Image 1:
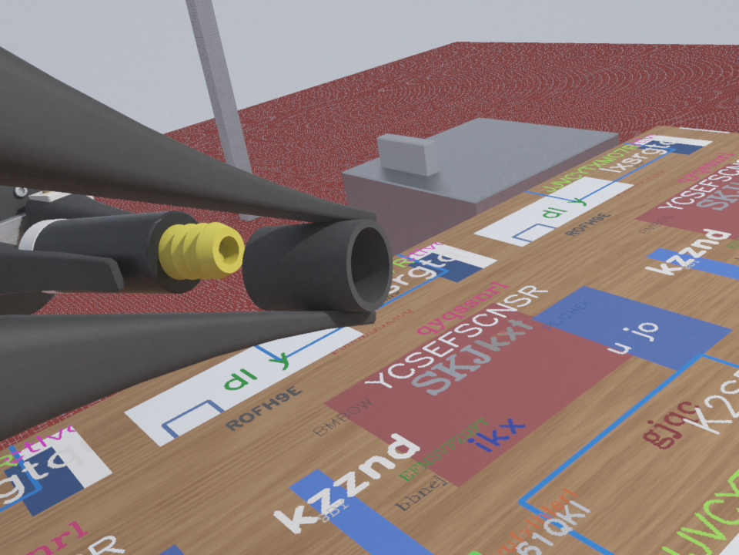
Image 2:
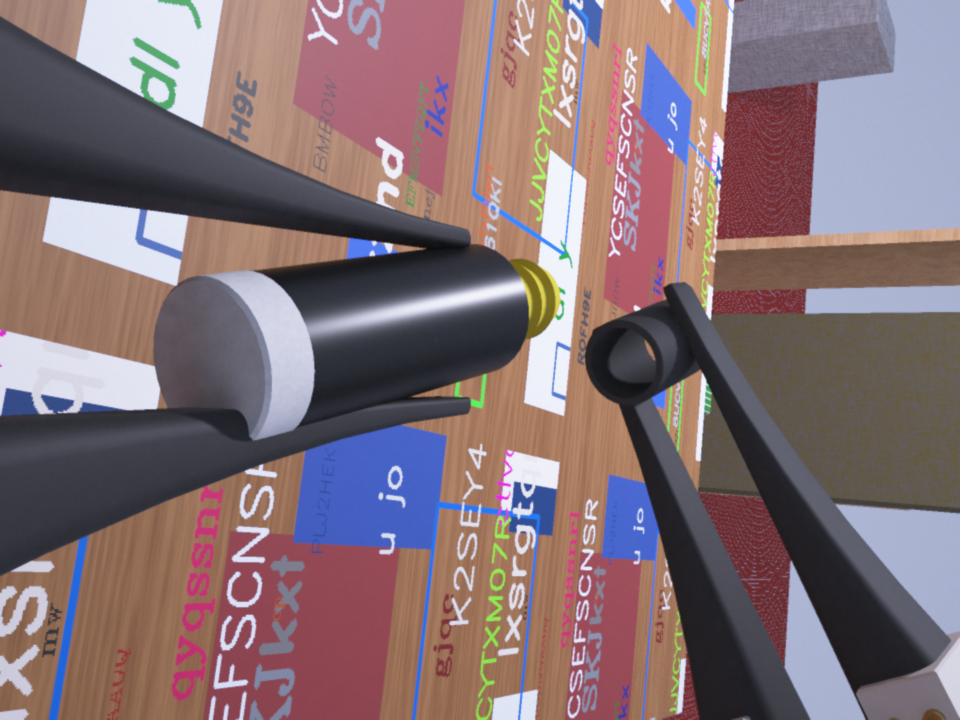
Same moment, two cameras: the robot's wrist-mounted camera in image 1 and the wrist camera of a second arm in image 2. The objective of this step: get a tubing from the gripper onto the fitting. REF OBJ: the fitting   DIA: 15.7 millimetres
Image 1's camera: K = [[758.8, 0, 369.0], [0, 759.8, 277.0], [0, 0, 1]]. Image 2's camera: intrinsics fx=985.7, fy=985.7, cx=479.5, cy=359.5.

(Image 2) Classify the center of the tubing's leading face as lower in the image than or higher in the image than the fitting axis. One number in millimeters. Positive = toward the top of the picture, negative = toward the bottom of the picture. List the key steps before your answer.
Leading end at [622, 363], fitting at [533, 296]
Gap along the axis ≈ 29.2 mm
Pushed straight on, it lands at [552, 388]
Its miss has a component of 93.6 px toward the bottom of the picture
Scale that way ≈ 5.09 px/mm
Offset = 93.6 / 5.09 = 18.4 mm
Answer: -18.4
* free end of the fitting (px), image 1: [229, 250]
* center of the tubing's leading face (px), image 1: [268, 268]
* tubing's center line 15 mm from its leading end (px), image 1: [323, 266]
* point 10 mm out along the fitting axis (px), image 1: [257, 249]
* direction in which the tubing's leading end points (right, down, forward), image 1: [-0.86, 0.02, 0.51]
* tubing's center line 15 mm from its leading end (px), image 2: [652, 349]
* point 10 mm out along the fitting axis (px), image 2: [560, 290]
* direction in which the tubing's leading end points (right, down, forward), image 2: [-0.58, 0.22, -0.79]
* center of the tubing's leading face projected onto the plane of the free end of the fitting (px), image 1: [179, 270]
